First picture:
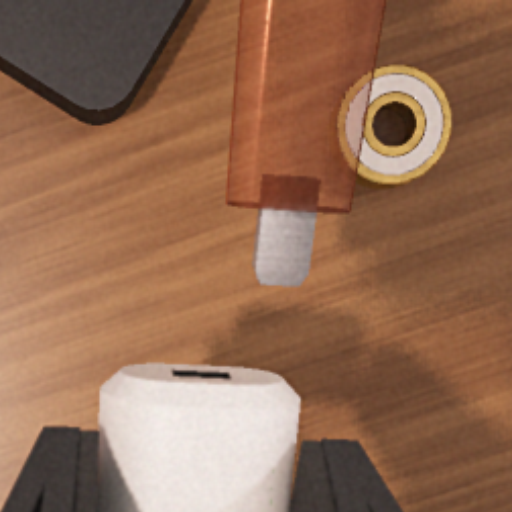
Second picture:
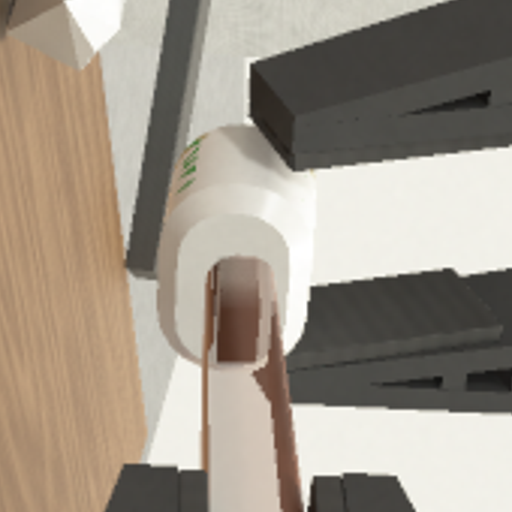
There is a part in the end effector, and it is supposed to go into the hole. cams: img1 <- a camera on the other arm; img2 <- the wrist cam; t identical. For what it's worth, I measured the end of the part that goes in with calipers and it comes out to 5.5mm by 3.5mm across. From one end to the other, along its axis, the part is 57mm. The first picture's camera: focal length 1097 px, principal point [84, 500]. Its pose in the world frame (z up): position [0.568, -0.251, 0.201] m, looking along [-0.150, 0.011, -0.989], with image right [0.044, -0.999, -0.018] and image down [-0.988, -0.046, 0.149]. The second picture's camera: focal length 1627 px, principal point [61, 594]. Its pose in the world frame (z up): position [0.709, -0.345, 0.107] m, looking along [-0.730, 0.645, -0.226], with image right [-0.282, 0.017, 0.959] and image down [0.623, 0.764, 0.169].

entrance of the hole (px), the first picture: [201, 374]
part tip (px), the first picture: [278, 283]
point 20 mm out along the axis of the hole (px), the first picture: [215, 182]
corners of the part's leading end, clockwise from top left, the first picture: [257, 279], [295, 282], [299, 286], [260, 284]
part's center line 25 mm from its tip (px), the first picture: [309, 25]
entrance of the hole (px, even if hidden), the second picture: [233, 292]
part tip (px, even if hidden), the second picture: [235, 277]
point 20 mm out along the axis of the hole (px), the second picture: [220, 401]
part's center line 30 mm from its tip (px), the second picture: [245, 458]
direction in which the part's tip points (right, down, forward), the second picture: [0.06, -0.63, 0.77]
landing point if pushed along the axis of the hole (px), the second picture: [241, 226]
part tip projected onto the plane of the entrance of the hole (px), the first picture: [269, 378]
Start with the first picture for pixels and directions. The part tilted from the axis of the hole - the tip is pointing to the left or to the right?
left
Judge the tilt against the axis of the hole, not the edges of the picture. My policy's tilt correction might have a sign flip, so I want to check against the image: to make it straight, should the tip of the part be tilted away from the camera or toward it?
The tip should be tilted toward the camera.
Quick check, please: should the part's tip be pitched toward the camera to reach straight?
Yes
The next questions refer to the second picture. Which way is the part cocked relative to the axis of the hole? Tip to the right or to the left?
left
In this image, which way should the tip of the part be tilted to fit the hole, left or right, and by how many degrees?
Right, 5 degrees
